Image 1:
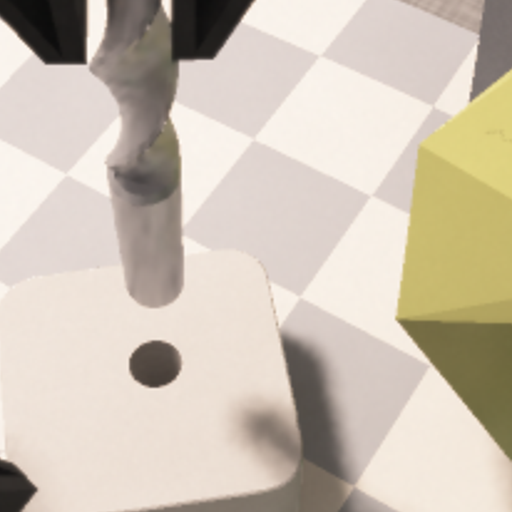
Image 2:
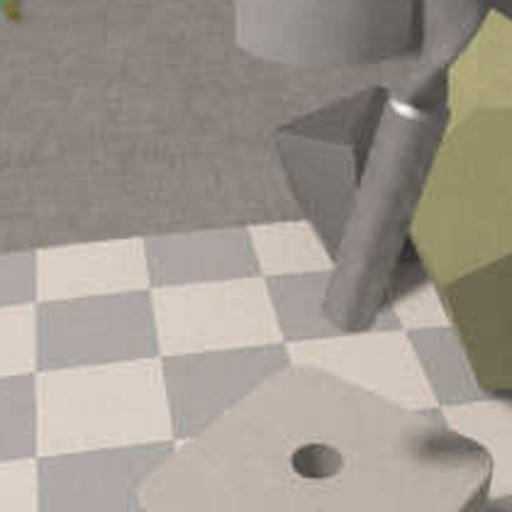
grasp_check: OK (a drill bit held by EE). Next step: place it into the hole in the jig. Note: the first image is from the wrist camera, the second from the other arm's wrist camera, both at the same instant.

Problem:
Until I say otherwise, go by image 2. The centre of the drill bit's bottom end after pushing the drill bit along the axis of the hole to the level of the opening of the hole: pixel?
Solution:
(339, 462)
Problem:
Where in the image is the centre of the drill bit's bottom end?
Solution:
(346, 317)
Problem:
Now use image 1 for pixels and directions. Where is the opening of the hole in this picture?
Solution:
(155, 363)
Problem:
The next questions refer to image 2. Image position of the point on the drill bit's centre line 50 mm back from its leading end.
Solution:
(445, 33)
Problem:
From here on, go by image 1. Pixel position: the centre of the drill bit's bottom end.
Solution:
(154, 281)
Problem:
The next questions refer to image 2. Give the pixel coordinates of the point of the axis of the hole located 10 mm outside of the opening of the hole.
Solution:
(318, 417)
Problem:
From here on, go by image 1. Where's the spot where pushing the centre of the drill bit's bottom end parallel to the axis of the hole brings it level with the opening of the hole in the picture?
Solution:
(169, 379)
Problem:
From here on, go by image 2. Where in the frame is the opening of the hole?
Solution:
(317, 461)
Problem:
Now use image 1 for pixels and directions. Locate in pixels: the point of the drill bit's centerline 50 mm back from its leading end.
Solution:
(139, 128)
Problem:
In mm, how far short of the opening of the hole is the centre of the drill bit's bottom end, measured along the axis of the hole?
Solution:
30.6 mm
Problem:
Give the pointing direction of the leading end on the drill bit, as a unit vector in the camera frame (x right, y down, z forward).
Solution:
[0.02, 0.36, 0.93]
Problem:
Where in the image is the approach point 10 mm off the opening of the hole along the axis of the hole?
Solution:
(150, 334)
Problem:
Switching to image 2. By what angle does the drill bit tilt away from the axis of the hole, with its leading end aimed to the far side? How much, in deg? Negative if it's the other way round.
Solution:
7
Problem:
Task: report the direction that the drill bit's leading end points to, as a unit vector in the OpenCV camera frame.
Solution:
[-0.24, 0.62, 0.75]
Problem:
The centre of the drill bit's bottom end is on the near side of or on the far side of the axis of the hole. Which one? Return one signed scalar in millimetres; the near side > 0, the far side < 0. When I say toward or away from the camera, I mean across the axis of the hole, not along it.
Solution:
0.2
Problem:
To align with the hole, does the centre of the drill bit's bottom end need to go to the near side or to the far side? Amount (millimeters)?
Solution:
far side, 0.2 mm
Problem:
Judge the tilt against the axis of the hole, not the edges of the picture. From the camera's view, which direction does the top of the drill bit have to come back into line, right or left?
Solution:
Left
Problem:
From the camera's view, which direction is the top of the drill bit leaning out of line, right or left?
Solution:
Right
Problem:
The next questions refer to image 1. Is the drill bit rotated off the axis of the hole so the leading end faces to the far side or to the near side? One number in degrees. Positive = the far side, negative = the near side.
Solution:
14
